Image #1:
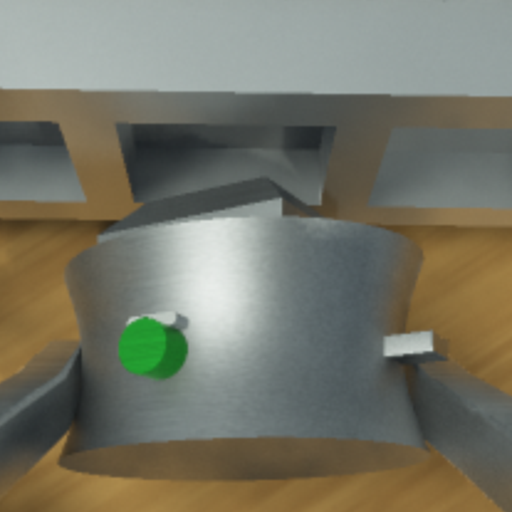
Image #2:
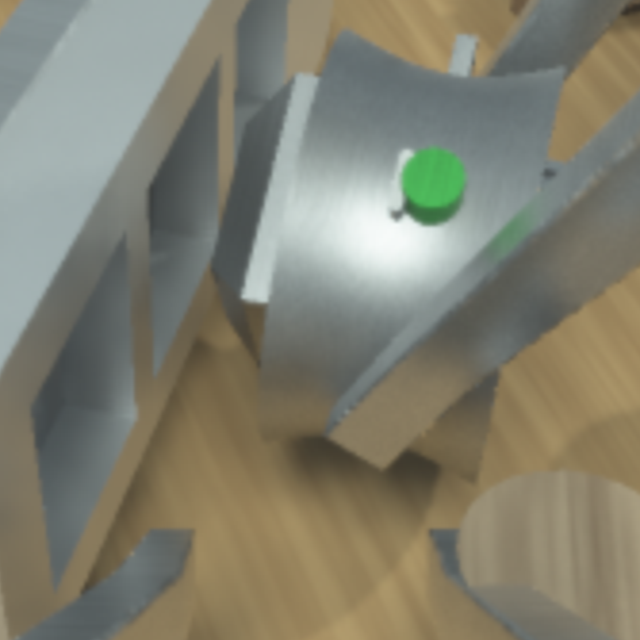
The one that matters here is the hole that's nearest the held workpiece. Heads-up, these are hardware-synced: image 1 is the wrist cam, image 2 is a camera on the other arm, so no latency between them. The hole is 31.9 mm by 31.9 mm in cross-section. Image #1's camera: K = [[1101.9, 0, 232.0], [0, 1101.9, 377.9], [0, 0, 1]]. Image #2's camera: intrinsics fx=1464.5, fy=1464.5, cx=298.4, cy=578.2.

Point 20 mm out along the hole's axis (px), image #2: [327, 247]

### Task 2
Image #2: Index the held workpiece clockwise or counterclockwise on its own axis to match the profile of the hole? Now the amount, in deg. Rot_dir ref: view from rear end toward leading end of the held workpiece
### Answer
Clockwise, 30 degrees
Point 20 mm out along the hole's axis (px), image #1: [223, 289]
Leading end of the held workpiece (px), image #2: [236, 225]
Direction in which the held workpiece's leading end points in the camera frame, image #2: [-0.97, -0.21, 0.11]

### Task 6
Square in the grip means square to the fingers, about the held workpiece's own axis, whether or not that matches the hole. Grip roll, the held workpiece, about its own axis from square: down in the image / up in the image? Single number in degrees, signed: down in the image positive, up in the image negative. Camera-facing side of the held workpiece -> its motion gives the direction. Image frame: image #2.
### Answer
30

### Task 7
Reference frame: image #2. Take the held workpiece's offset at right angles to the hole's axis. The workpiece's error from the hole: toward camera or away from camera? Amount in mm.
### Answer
Away from camera, 2.4 mm.

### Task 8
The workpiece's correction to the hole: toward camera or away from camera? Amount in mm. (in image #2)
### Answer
Toward camera, 2.4 mm.
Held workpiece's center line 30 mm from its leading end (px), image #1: [239, 397]
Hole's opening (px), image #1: [226, 167]
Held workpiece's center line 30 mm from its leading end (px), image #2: [448, 265]

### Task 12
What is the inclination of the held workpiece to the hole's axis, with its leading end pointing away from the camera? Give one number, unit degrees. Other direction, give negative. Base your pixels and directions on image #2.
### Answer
-1
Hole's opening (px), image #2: [186, 218]
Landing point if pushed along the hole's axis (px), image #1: [239, 171]
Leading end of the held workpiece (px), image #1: [239, 210]
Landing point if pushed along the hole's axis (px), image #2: [191, 216]

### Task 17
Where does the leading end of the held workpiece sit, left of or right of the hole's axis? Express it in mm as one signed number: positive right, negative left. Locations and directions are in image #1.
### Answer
2.2

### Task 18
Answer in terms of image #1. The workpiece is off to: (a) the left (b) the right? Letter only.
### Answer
b

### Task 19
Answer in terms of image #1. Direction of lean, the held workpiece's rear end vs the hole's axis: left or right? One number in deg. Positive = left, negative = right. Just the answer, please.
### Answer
-1
